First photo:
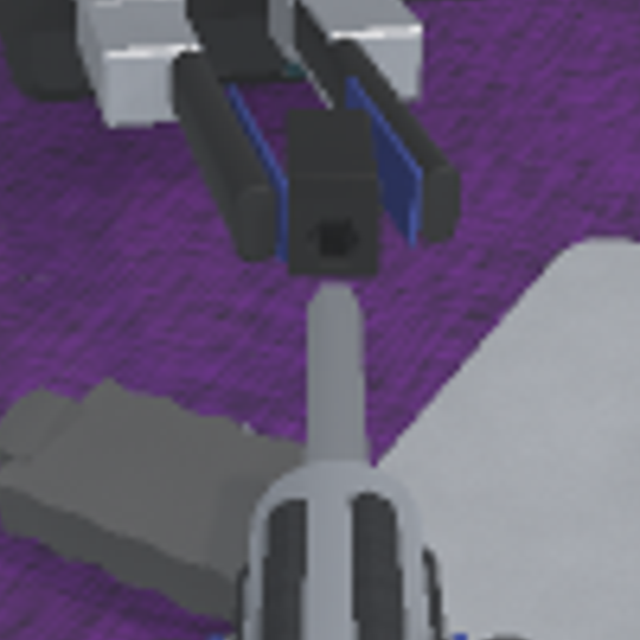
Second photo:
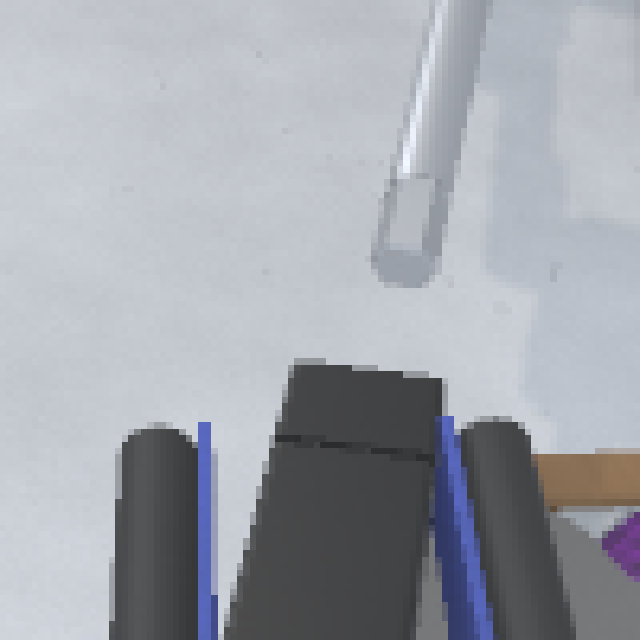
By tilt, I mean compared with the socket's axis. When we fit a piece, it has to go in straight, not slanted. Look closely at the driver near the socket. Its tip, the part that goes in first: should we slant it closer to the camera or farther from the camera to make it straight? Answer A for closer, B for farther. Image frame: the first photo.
A
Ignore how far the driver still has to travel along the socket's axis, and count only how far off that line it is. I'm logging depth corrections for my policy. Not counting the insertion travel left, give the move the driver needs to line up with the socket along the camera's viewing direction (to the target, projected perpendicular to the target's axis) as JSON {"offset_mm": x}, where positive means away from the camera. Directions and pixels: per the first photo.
{"offset_mm": 1.3}
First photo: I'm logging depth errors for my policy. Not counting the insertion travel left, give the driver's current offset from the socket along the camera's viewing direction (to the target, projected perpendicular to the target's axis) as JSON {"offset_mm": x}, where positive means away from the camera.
{"offset_mm": -1.3}
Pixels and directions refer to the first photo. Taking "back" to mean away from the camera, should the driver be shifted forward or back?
back
